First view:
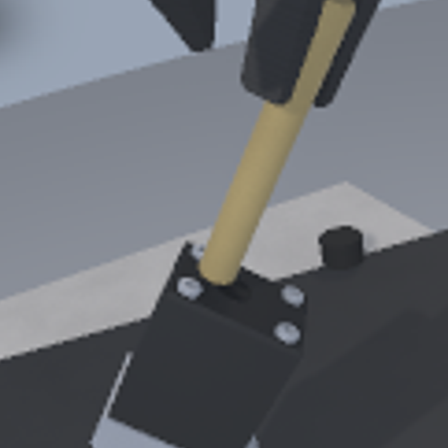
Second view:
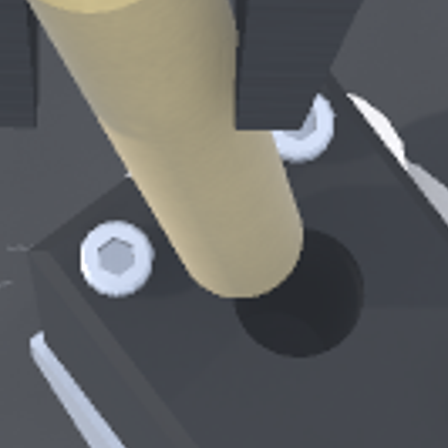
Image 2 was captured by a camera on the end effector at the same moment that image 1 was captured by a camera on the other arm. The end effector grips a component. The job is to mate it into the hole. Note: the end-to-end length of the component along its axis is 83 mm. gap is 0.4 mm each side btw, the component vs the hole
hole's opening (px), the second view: (298, 292)
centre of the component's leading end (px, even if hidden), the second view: (241, 238)

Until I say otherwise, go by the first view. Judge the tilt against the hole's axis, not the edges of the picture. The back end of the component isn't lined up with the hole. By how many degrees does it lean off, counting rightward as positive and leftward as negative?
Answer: -4°

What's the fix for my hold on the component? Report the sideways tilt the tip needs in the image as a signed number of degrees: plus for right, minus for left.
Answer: -4°
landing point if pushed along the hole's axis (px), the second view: (239, 245)
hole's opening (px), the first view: (233, 287)
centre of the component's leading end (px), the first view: (216, 272)

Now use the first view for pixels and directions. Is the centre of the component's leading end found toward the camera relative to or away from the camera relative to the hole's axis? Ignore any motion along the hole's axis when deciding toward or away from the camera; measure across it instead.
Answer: toward

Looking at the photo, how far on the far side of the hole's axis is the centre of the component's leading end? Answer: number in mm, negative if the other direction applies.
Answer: -2.2
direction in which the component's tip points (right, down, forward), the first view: [-0.41, 0.77, 0.48]
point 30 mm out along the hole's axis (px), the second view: (325, 215)

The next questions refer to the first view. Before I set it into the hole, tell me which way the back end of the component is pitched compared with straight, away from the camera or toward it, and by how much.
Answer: Toward the camera by 7°
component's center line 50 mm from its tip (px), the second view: (168, 78)
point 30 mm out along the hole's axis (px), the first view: (281, 199)
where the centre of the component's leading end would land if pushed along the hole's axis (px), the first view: (212, 281)

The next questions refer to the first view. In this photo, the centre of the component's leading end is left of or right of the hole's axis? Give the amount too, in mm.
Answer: left, 6.1 mm

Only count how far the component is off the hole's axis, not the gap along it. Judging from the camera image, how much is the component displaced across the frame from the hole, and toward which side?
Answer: 6.1 mm toward the left
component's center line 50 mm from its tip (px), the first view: (282, 117)
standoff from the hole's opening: 3.0 mm

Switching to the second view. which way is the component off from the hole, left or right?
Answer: left

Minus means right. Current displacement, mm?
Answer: 5.0 mm
